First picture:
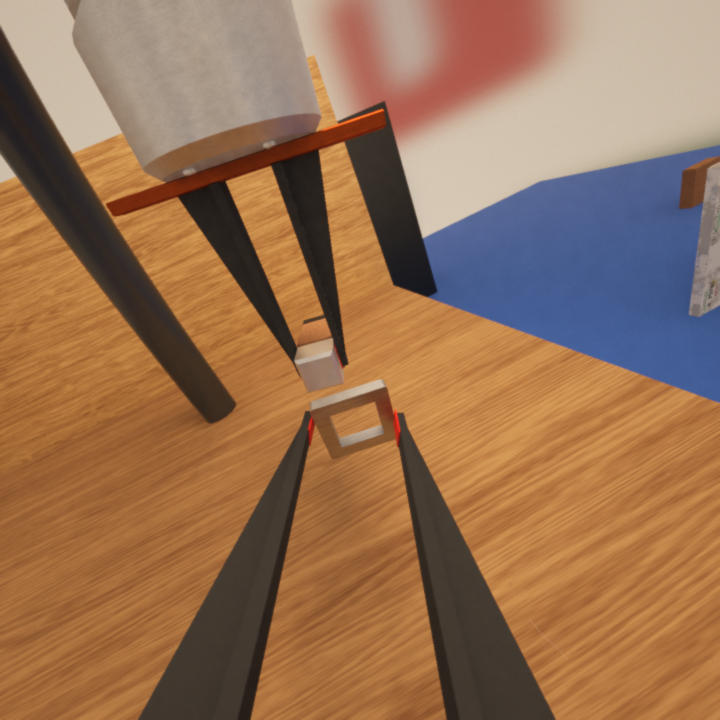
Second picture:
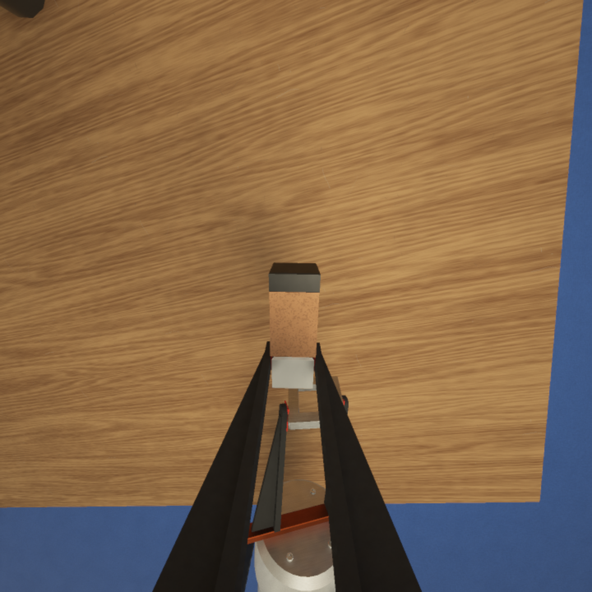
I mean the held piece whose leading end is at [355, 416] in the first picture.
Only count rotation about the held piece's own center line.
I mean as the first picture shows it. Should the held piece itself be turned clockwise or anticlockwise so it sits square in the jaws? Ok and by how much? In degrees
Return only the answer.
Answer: 15° clockwise
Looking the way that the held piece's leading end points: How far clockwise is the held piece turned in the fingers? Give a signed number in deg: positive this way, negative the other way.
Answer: -15
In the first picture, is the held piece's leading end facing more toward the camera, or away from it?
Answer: away
